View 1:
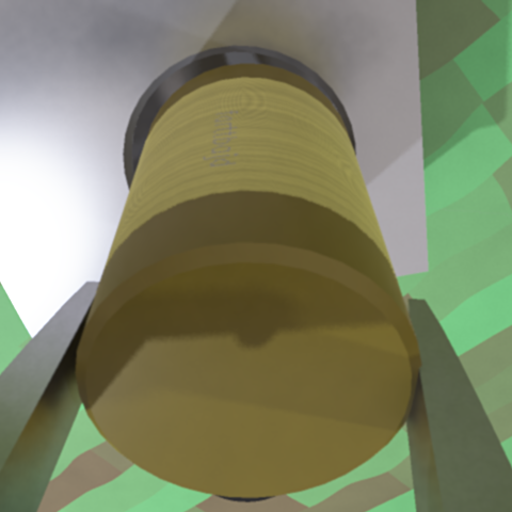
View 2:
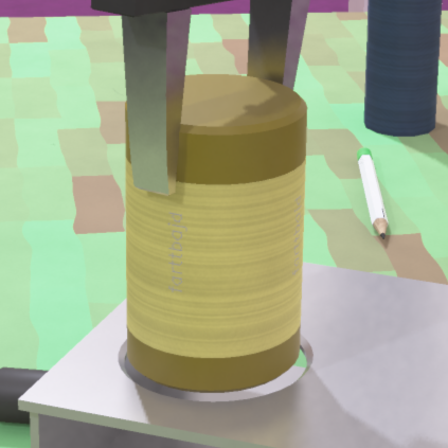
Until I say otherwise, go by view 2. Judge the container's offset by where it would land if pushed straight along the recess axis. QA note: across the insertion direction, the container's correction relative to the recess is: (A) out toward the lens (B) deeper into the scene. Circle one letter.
B
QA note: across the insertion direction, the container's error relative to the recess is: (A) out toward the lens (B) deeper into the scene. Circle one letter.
A
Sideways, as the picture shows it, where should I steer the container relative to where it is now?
Further right
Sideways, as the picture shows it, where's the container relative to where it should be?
Too far left
